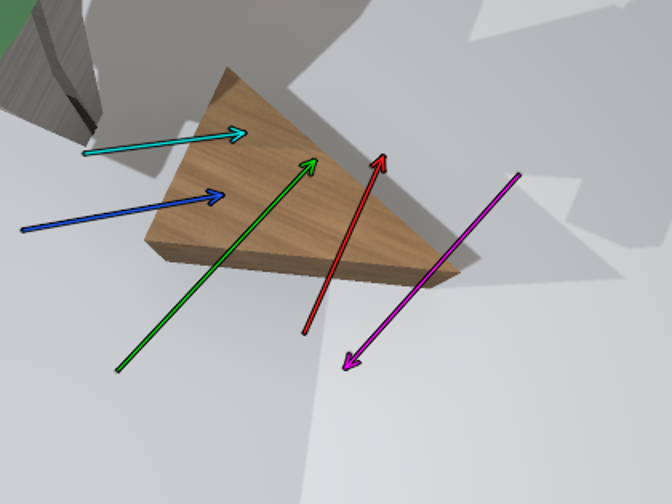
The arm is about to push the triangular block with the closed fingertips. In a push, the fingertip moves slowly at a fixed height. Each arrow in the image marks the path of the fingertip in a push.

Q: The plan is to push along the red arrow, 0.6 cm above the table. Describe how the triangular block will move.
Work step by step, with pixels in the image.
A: The push goes from (304, 333) to (383, 156).
In the image, it goes mostly up.
The center of mass is at (276, 207). Projected to the push's height, it's at (276, 216).
The push's line passes right of the center of mass.
Pushing up, right of the center of mass, turns it counterclockwise.
Answer: It slides, and turns counterclockwise by about 55° (seen from above).
